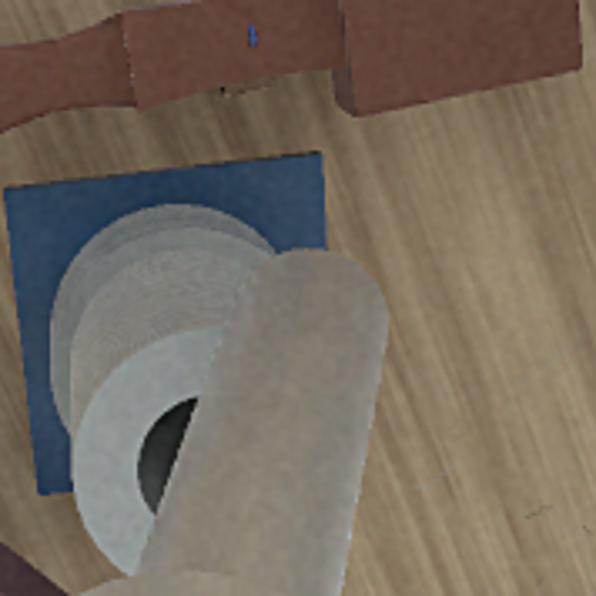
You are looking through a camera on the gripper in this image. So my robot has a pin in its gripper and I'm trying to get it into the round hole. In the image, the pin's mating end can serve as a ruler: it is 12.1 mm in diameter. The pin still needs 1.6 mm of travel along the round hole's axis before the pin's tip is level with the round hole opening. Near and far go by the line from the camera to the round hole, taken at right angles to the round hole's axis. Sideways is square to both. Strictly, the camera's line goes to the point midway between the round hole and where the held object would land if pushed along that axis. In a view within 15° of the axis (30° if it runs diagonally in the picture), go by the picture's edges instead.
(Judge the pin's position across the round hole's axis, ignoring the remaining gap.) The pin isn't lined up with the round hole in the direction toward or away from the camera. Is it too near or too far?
Too near
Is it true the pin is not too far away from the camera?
Yes
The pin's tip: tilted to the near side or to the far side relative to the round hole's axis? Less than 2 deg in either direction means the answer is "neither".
near side
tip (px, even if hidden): (310, 318)
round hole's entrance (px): (213, 468)
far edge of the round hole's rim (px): (242, 534)
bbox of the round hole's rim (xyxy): [137, 393, 289, 540]
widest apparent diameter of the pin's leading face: 129 px
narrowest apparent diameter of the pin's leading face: 120 px
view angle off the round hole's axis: 17 deg
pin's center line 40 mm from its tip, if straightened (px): (402, 463)
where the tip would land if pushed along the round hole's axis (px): (307, 314)
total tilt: 17 deg
